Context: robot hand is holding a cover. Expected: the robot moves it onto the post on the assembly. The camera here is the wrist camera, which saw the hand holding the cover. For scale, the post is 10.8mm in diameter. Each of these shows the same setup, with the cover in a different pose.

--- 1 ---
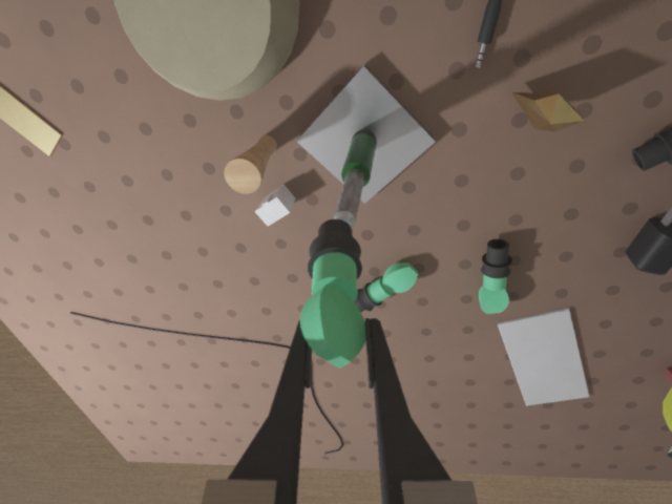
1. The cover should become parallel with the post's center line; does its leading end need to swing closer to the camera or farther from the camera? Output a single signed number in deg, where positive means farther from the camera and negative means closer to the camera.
2

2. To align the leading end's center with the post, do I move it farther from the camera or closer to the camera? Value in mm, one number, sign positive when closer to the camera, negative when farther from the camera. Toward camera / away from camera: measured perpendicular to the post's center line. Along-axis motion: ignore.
0

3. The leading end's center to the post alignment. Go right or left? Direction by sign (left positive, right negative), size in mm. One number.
-3

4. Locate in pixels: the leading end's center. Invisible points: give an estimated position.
(335, 232)

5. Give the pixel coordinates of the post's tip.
(343, 223)

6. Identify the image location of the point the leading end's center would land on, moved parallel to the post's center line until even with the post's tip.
(338, 221)

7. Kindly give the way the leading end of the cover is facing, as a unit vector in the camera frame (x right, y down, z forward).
[0.01, -0.64, 0.77]

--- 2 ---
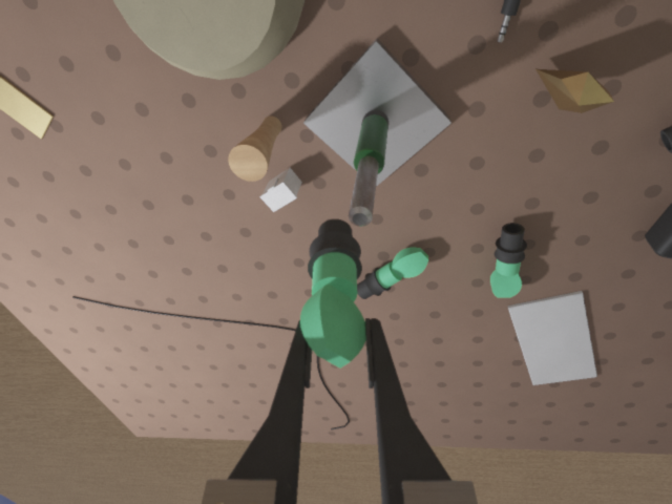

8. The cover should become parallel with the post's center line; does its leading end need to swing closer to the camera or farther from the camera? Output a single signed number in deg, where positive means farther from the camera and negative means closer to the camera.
-1

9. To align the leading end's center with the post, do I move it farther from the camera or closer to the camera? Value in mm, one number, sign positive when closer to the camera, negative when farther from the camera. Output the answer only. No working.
8

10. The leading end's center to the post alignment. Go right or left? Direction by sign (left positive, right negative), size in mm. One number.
-10

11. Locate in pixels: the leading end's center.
(335, 232)

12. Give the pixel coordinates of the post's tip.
(359, 219)

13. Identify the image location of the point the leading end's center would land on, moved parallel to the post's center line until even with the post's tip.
(336, 228)

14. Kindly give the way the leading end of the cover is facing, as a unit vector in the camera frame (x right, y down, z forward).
[0.01, -0.64, 0.77]

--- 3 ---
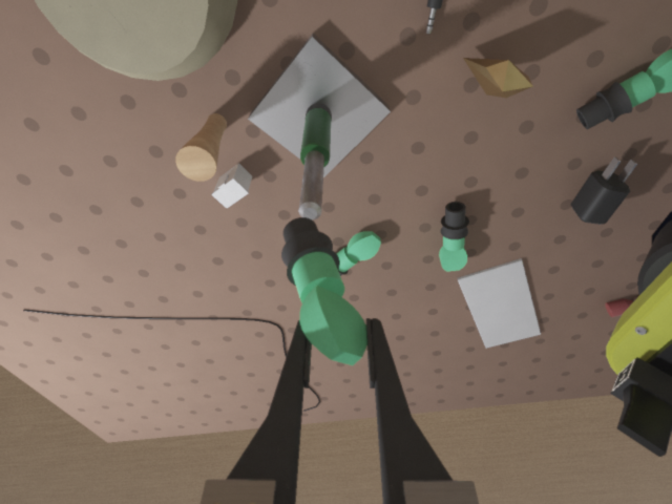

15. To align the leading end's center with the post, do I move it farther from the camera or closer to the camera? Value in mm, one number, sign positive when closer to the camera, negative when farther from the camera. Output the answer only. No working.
0

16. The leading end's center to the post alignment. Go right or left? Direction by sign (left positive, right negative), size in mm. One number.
-4

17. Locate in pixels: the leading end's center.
(299, 231)

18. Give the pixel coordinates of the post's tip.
(310, 213)

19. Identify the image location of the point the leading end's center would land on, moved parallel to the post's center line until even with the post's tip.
(302, 212)

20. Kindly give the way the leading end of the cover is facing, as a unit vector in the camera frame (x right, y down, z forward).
[-0.28, -0.65, 0.71]

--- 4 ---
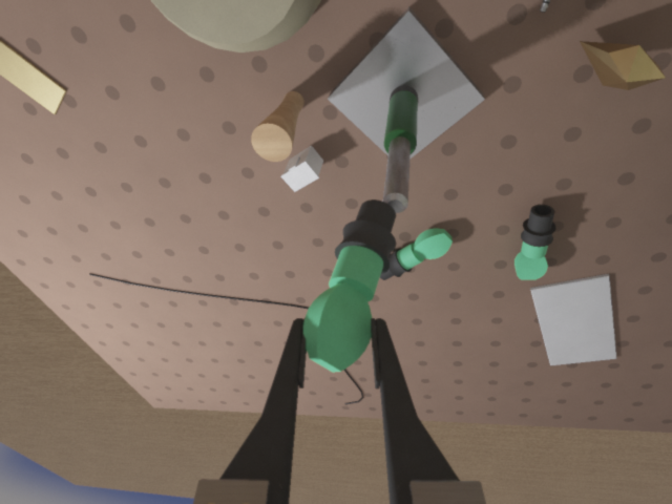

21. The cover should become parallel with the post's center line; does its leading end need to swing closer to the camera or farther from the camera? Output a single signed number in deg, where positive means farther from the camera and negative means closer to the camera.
13

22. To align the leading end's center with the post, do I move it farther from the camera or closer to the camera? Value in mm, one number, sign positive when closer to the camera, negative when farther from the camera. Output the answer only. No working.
0

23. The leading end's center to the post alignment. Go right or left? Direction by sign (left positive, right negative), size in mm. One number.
-7

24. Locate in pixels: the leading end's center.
(378, 212)

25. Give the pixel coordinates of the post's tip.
(395, 206)

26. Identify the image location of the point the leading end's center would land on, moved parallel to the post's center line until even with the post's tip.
(379, 205)

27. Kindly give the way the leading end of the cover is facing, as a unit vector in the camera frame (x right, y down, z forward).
[0.31, -0.80, 0.51]

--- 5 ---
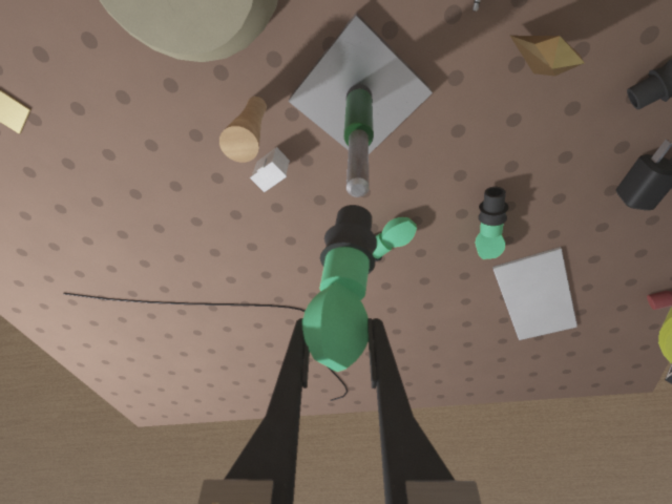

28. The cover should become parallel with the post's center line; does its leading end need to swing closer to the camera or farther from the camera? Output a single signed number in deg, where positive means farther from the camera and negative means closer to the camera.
7

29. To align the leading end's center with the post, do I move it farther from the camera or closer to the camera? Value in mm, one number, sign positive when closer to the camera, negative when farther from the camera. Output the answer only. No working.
1

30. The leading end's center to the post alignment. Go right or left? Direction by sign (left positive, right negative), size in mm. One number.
-1

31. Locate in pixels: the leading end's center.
(354, 217)

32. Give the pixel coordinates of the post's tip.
(357, 190)

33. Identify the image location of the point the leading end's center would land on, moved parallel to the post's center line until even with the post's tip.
(355, 191)

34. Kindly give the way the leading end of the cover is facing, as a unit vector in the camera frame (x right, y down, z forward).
[0.15, -0.76, 0.63]

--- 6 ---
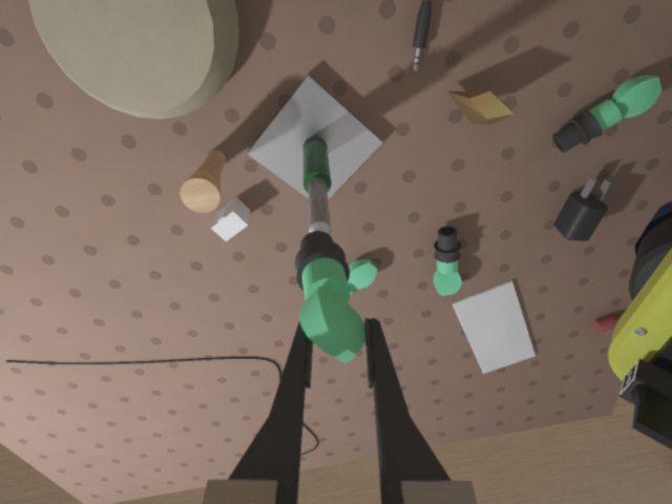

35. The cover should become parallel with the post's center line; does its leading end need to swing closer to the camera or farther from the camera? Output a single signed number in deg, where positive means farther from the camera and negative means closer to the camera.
-4

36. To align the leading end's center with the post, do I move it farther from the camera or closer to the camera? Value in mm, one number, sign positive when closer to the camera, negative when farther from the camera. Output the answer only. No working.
-1

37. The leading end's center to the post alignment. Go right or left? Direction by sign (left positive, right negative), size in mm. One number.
-2

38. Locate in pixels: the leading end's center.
(317, 245)

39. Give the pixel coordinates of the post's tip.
(320, 233)

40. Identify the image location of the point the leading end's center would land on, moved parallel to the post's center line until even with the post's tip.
(316, 231)

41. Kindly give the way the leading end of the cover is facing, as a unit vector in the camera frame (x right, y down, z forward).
[-0.14, -0.53, 0.84]

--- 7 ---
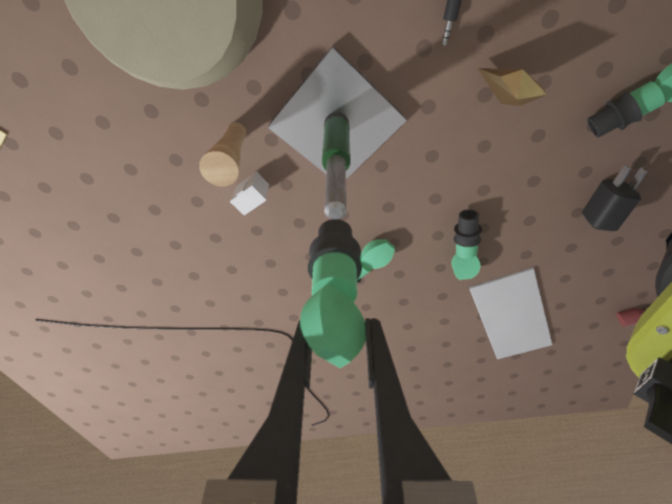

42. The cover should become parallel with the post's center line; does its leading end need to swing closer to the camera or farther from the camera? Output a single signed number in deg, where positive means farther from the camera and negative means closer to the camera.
0

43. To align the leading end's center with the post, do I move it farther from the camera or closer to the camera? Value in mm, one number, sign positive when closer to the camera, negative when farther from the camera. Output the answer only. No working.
0

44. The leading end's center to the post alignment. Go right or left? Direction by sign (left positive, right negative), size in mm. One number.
0

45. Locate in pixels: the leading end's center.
(335, 232)

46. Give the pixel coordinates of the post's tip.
(335, 213)

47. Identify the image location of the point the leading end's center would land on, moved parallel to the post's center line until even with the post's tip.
(335, 213)

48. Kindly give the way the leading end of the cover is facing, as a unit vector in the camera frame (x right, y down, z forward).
[0.01, -0.64, 0.77]

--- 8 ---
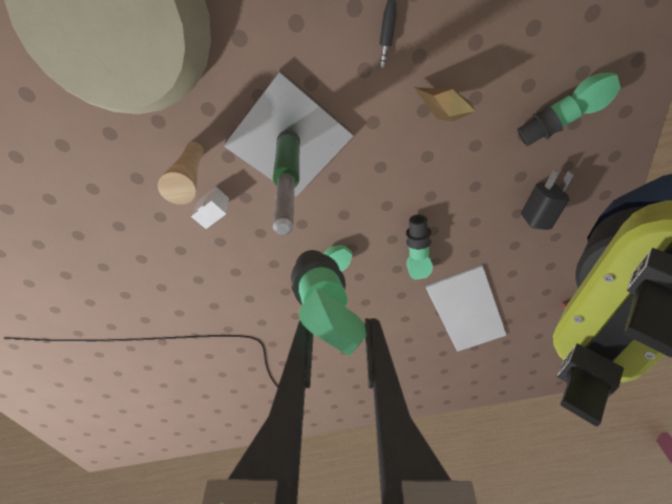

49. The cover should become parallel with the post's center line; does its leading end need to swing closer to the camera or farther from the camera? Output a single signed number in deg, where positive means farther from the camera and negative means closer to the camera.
-20

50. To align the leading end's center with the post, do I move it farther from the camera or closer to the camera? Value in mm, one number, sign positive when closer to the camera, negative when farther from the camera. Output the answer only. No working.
-2

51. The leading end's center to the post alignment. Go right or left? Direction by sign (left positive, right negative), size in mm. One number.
14

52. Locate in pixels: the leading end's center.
(311, 265)

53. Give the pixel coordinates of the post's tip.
(283, 229)

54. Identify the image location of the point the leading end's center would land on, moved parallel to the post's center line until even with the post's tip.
(310, 227)

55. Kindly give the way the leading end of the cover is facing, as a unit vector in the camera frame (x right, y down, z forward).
[-0.19, -0.34, 0.92]
